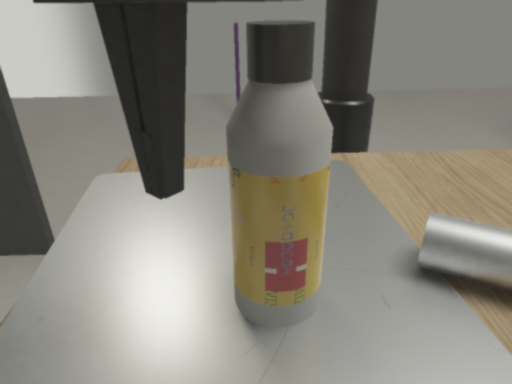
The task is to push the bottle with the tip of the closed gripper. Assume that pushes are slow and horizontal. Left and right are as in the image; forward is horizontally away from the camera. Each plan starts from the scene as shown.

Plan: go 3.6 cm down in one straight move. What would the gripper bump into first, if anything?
Nothing

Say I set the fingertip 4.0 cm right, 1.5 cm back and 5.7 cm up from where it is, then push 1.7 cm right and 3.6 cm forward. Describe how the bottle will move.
It starts to tip over.
